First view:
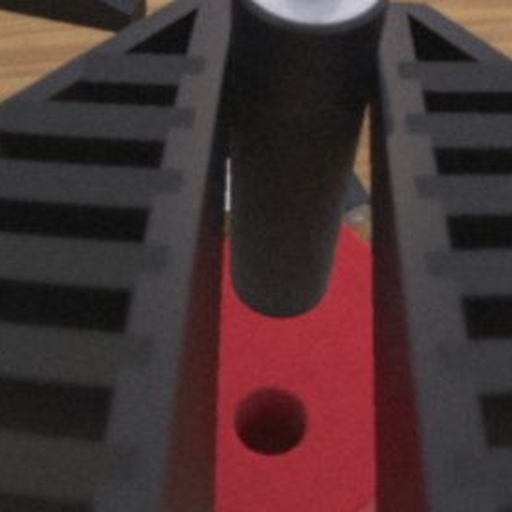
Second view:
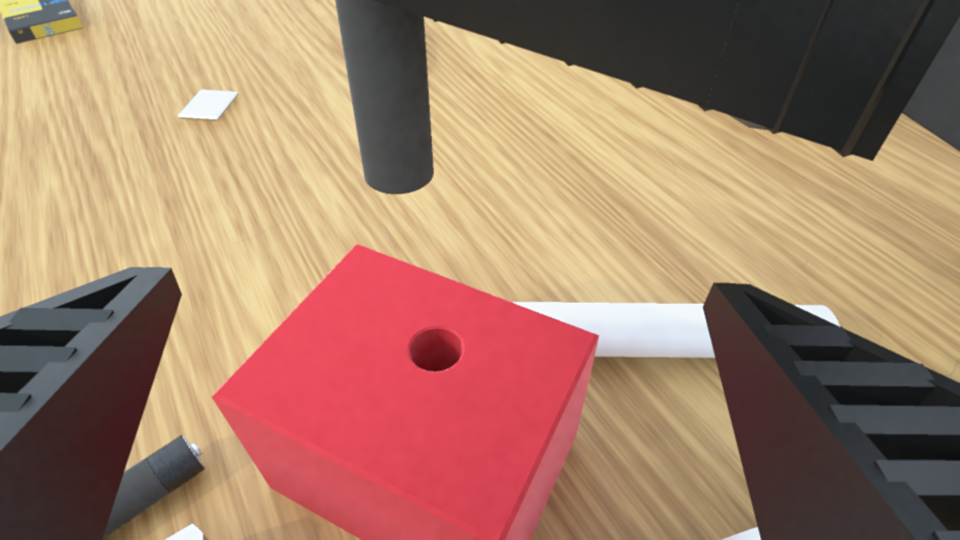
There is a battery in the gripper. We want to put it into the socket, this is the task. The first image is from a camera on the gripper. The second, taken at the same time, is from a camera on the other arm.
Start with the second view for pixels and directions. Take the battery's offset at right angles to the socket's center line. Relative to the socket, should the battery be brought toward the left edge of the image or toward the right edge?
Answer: It should be brought toward the right edge.

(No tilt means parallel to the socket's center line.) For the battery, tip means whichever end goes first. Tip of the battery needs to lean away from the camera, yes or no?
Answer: Yes

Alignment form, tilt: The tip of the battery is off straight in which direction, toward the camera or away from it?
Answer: The tip is off straight by 2° toward the camera.

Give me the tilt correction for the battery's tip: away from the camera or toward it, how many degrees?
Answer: Away from the camera, 2°
